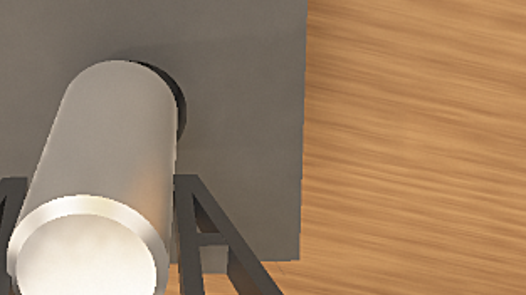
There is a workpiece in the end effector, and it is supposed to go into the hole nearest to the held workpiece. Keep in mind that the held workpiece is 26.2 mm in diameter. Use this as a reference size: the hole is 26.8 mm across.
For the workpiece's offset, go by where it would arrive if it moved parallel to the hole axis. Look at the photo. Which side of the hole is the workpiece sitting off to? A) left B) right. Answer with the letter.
A
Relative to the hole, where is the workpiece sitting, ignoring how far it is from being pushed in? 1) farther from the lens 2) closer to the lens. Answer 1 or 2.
2
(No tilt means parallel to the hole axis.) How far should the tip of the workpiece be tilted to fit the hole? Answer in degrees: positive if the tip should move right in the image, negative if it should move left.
-3.3°
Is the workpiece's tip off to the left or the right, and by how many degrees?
The right, 3.3°
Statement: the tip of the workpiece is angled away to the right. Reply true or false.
true
